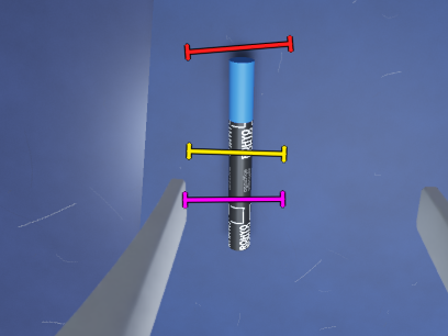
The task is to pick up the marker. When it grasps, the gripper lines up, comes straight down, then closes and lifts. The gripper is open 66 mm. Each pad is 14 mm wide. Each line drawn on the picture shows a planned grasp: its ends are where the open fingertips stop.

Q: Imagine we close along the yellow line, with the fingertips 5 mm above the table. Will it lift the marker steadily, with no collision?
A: Yes.
